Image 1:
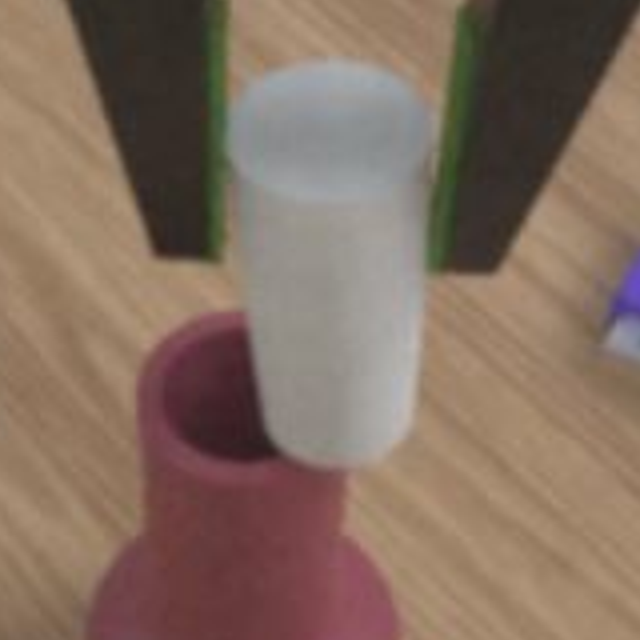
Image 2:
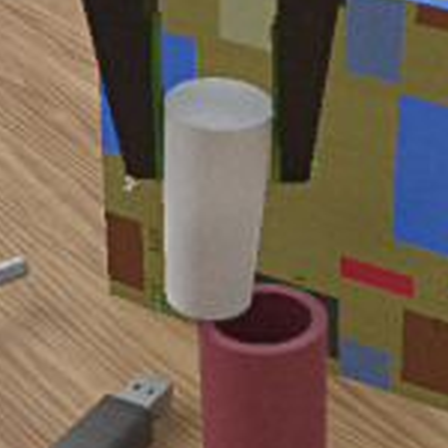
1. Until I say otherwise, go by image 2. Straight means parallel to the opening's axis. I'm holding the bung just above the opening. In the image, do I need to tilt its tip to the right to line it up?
Yes

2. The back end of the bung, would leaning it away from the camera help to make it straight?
Yes

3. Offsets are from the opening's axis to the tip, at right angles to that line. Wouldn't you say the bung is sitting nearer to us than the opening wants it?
No

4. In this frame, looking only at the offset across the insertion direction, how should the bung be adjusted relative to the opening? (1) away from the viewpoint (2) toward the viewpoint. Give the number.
2

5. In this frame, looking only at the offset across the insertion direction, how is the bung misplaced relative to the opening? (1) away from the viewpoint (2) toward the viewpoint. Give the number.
1

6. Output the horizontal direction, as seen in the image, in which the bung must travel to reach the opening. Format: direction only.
right

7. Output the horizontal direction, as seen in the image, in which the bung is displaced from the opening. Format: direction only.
left
